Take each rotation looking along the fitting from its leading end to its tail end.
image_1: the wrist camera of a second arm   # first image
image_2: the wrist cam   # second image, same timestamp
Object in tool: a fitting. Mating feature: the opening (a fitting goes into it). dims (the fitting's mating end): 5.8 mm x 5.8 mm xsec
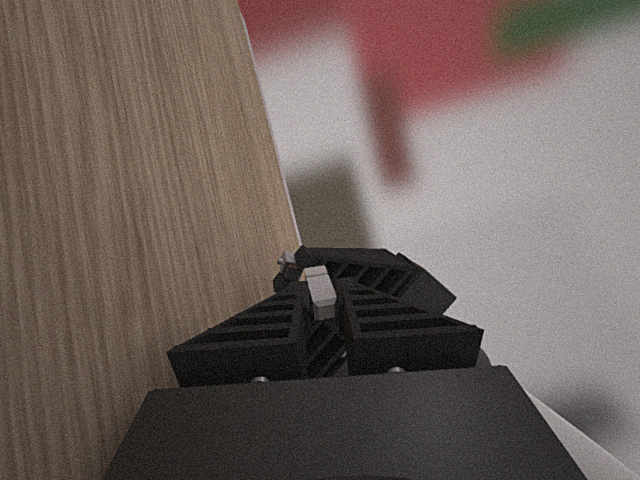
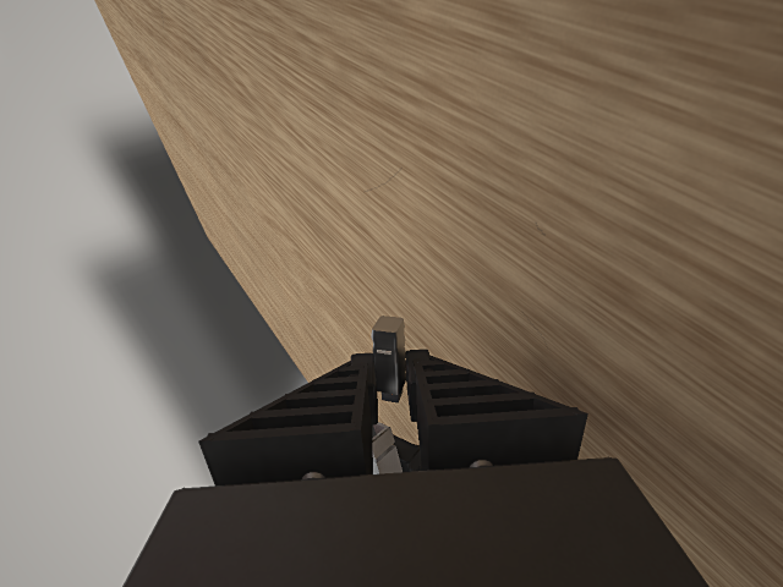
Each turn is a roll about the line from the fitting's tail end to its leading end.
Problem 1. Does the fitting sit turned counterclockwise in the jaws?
Yes
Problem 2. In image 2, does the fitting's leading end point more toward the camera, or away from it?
Away
